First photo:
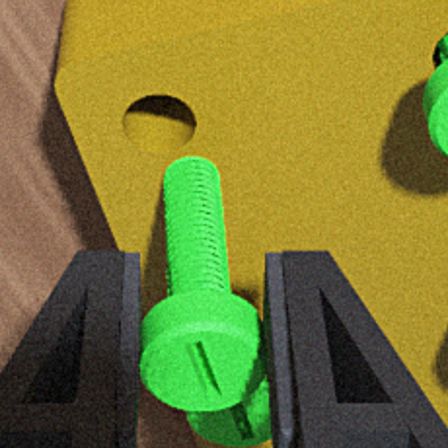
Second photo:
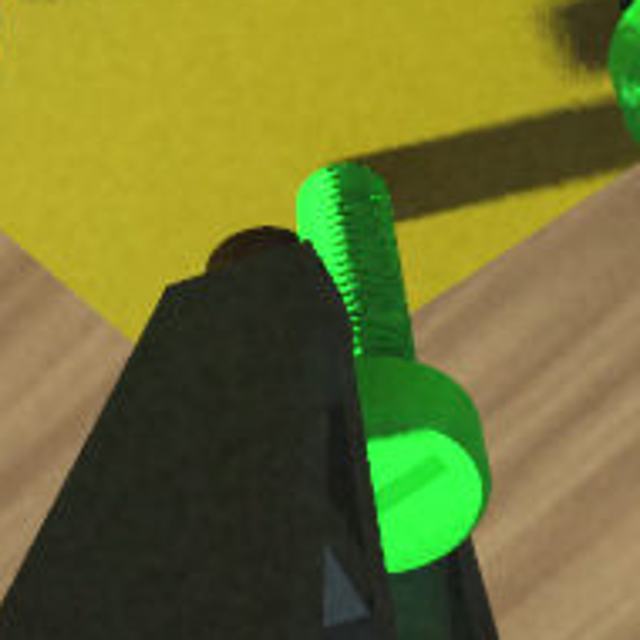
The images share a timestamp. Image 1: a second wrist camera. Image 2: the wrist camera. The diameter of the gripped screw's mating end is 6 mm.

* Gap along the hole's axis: 0.3 mm
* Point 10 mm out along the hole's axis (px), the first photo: (157, 188)
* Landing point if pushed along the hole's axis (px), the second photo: (342, 197)
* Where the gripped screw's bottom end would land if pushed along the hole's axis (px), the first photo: (191, 175)
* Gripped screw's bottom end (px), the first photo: (191, 176)
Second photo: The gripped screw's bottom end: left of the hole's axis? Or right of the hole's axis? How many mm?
5.4 mm right
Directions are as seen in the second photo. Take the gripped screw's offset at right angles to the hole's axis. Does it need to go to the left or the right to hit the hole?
left
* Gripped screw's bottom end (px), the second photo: (343, 200)
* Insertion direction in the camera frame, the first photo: [0.00, -0.54, 0.84]
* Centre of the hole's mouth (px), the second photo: (264, 273)
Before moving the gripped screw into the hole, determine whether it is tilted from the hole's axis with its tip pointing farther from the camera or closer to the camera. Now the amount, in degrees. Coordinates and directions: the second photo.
2 degrees farther
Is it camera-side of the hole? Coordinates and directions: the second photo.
Yes.
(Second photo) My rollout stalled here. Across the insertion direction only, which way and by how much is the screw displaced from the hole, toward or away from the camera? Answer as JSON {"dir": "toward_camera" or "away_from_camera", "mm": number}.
{"dir": "toward_camera", "mm": 5.2}
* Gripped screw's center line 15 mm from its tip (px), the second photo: (363, 355)
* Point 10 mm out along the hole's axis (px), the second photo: (273, 381)
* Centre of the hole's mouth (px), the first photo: (159, 124)
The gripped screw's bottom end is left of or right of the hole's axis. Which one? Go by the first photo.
Right
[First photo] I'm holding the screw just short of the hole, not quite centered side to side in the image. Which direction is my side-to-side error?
Rightward.
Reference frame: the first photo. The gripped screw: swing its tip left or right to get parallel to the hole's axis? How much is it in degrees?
2 degrees right
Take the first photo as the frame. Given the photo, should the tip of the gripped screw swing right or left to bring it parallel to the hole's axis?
Right
